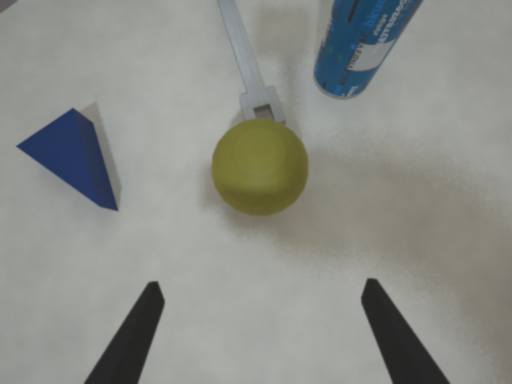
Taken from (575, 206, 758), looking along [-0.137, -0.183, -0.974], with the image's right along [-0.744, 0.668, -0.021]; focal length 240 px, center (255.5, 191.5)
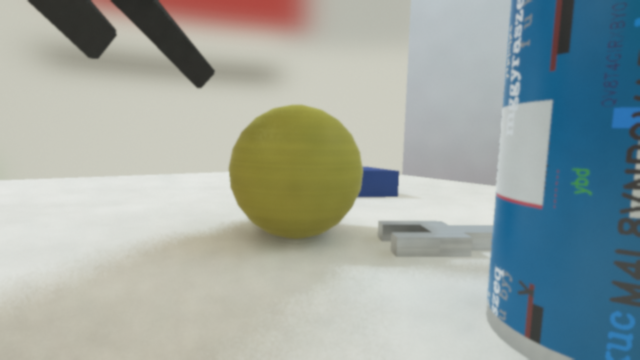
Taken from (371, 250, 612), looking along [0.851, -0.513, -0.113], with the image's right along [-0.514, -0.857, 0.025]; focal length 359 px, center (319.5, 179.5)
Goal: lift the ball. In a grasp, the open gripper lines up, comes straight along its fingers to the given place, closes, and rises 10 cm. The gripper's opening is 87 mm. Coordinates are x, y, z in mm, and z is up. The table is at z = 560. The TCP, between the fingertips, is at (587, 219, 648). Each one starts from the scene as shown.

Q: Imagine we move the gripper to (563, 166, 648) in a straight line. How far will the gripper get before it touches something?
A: All the way

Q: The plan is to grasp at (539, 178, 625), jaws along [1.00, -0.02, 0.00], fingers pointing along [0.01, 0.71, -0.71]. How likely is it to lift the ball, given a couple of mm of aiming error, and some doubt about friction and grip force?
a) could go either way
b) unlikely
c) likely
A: b

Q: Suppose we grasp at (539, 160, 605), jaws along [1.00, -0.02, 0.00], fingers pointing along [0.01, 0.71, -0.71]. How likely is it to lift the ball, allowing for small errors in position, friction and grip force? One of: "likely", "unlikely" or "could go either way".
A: likely

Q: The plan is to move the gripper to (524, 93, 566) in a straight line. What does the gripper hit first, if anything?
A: The ball

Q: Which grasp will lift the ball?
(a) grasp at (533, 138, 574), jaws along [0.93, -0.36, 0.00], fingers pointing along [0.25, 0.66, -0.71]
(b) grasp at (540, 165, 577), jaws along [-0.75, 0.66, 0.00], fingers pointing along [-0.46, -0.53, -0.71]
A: (b)

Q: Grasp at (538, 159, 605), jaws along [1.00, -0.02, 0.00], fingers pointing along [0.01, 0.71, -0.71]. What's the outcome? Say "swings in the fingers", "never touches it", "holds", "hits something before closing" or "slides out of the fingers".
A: holds

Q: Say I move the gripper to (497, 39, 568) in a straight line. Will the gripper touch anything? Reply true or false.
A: true
